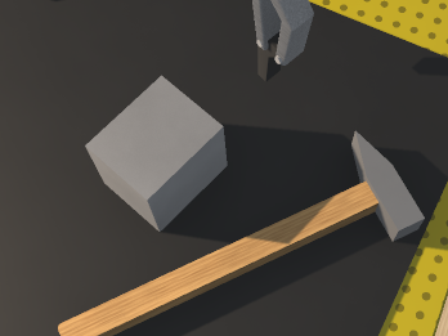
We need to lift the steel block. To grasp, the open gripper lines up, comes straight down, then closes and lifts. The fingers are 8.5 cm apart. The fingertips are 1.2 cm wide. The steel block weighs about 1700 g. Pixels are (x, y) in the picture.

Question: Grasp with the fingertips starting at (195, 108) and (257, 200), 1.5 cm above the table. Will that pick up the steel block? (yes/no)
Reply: no
